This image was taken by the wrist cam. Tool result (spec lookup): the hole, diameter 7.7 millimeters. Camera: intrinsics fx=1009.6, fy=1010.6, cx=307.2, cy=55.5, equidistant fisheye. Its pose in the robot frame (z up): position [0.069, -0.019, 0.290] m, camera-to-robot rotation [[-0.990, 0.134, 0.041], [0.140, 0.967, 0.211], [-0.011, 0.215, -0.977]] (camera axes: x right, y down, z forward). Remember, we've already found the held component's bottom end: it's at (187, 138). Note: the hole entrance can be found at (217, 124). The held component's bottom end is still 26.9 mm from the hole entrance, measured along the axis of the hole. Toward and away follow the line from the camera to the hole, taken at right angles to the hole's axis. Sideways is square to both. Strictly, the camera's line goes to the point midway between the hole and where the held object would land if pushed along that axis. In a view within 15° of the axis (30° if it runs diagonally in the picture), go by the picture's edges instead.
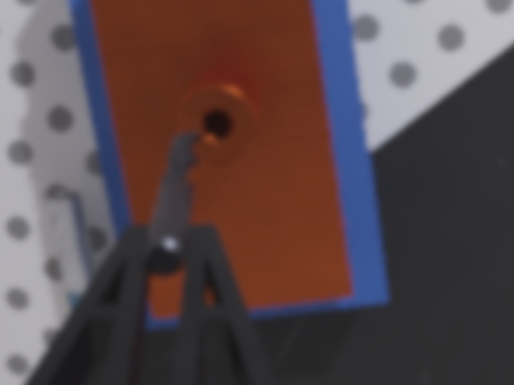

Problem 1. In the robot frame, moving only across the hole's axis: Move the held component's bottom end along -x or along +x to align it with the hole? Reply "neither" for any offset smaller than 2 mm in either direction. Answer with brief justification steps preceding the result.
Move right ≈ 5.0 mm, along [-0.87, 0.50, 0.00]
Move to the far side ≈ 3.1 mm, along [0.50, 0.87, 0.00]
x: 5.0 × -0.87 + 3.1 × 0.5 = -2.8 mm
So: -x
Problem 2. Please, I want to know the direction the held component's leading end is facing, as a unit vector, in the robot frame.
[0.06, -0.01, -1.00]
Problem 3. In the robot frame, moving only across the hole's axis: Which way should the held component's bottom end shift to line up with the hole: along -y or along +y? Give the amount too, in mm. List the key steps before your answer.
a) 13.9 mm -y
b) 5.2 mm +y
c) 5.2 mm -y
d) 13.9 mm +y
Move right ≈ 5.0 mm, along [-0.87, 0.50, 0.00]
Move to the far side ≈ 3.1 mm, along [0.50, 0.87, 0.00]
y: 5.0 × 0.5 + 3.1 × 0.87 = 5.2 mm
So: b
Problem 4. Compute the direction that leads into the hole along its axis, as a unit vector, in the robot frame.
[0.00, 0.00, -1.00]
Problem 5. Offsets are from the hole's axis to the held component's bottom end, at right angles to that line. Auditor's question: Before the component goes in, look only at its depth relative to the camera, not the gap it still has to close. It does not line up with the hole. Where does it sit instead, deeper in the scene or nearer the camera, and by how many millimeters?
Nearer the camera, 3.1 mm
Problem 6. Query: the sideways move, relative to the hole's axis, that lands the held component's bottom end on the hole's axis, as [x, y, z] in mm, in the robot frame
[-2.8, 5.2, 0.0]
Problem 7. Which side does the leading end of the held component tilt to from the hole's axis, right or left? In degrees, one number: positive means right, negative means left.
-3
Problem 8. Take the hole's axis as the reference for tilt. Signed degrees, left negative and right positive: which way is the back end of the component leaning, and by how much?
+3°
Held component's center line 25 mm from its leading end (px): (180, 177)
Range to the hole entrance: 24.1 cm
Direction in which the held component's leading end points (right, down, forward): [-0.05, -0.21, 0.98]
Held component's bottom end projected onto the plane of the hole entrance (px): (202, 105)
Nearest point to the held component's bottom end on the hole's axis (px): (204, 160)
